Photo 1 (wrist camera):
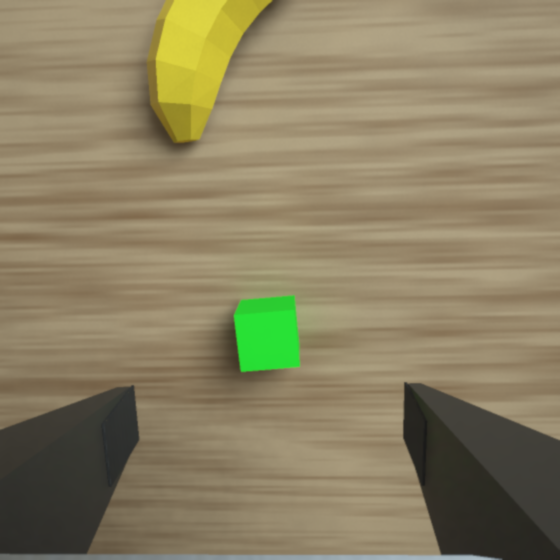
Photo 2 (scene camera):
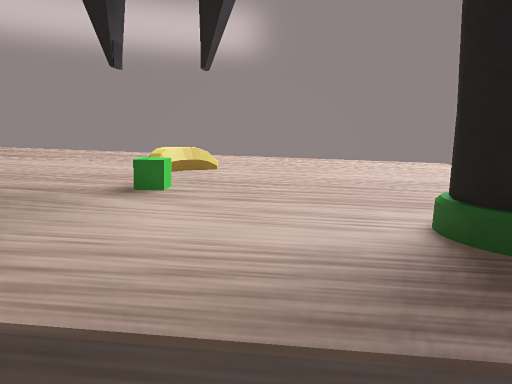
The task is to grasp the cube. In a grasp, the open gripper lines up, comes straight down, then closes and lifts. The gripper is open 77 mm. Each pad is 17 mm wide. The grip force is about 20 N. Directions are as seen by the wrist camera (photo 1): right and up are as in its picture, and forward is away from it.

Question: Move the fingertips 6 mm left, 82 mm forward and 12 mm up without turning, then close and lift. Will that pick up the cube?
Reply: Yes.

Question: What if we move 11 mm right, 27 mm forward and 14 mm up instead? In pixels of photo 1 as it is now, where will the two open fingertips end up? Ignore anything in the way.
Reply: (191, 350) and (415, 347)

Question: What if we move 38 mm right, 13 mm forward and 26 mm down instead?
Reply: (267, 483) and (514, 482)

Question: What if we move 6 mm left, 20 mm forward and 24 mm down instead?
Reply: (137, 469) and (370, 468)
